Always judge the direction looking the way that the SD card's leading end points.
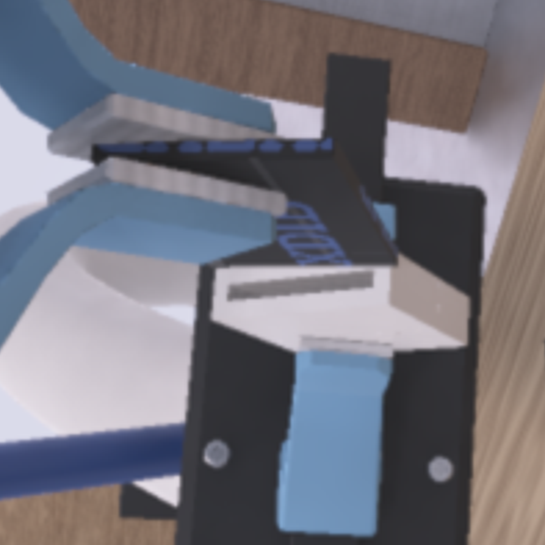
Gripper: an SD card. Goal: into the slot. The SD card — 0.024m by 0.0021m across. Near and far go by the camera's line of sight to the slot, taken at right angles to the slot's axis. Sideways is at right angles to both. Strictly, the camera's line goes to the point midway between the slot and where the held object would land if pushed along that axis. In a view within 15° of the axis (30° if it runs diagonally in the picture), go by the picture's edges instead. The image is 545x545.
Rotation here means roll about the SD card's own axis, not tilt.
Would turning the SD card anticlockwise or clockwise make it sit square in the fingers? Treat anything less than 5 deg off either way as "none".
none
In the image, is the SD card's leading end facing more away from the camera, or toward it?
Away
